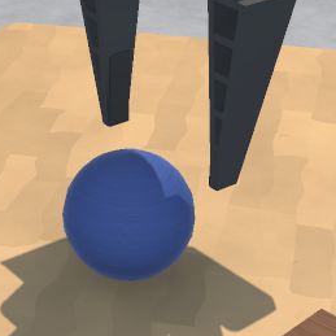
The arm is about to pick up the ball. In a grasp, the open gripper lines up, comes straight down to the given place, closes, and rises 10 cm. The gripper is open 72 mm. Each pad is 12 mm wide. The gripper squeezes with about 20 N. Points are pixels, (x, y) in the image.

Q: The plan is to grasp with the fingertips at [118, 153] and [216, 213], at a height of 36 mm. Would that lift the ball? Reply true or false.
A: false
